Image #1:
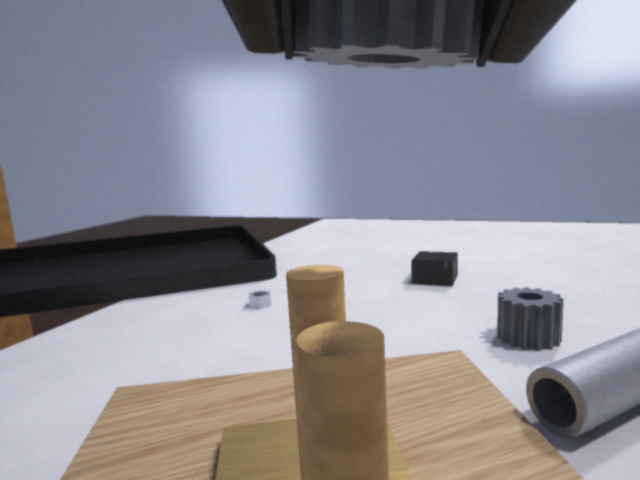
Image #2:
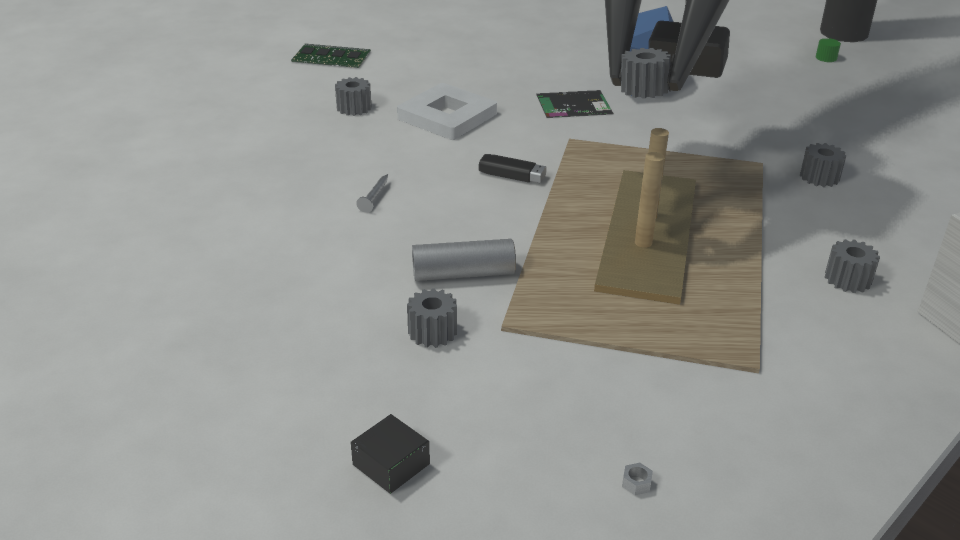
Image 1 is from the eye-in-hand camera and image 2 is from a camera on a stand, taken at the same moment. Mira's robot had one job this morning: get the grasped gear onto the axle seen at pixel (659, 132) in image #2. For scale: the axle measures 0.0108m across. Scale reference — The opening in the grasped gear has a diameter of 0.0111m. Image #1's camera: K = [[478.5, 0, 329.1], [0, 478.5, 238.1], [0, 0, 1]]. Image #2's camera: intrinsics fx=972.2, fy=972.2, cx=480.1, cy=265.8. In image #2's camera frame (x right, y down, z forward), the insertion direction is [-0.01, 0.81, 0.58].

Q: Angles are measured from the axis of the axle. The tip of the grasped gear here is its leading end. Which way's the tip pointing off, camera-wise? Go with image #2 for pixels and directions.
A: Toward the camera.
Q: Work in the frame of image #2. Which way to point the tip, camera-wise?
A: Away from the camera.
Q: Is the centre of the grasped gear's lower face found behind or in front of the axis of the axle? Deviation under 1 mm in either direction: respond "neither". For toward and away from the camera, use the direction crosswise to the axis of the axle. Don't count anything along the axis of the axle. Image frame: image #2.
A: in front
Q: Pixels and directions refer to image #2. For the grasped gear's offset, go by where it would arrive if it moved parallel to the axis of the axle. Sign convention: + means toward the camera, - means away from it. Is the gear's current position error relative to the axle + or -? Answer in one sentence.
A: The error is +.
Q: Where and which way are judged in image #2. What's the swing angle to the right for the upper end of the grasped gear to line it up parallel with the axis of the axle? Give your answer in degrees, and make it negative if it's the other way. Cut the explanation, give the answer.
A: +5
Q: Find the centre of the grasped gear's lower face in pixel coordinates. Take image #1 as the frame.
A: x=383, y=59
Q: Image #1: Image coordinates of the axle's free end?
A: x=340, y=337
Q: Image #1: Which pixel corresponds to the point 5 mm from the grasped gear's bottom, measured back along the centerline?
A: x=385, y=23
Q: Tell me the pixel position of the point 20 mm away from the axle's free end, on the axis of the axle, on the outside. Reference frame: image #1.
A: x=331, y=173
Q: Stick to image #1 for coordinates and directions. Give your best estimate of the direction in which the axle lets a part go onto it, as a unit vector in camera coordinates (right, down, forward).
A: [0.05, 0.98, 0.20]
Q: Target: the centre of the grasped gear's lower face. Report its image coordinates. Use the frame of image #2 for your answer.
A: x=644, y=89
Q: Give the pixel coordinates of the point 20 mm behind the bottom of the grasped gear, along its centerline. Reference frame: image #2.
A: x=645, y=56
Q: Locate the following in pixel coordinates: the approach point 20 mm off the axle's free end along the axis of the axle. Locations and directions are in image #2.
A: x=664, y=102
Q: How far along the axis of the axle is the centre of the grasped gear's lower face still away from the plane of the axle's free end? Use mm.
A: 35.4 mm
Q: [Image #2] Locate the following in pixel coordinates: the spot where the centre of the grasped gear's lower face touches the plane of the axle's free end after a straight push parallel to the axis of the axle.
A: x=638, y=144
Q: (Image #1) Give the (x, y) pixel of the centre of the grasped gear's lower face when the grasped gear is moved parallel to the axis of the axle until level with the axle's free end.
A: x=389, y=285
